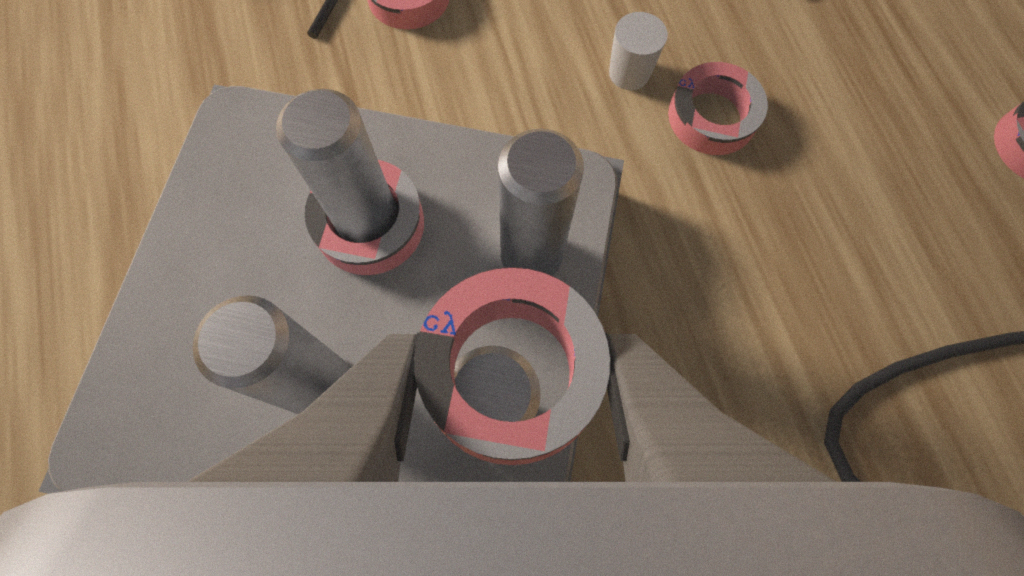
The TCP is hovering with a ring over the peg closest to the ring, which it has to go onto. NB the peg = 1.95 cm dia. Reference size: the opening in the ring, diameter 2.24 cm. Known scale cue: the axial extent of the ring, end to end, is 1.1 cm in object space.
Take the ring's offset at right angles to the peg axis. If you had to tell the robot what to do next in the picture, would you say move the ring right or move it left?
I'd say move it left.
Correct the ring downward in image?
Yes
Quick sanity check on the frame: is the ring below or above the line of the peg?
Above
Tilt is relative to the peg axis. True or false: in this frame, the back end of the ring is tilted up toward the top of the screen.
True
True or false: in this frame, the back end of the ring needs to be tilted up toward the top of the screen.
False
